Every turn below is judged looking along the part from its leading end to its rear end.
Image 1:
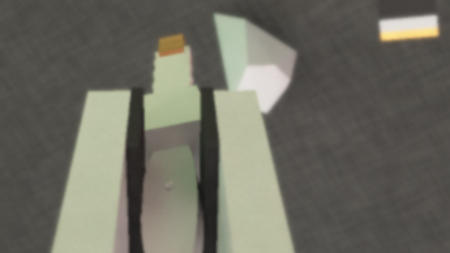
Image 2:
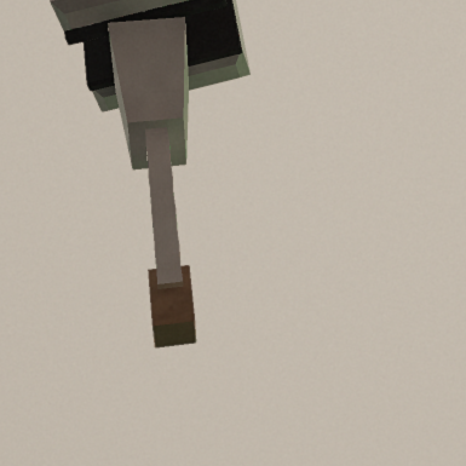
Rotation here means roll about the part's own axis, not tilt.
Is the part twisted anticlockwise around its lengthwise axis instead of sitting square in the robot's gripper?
No
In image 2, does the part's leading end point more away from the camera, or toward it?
Toward
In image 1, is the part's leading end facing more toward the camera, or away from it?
Away
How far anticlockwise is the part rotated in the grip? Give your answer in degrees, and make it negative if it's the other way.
-12.1
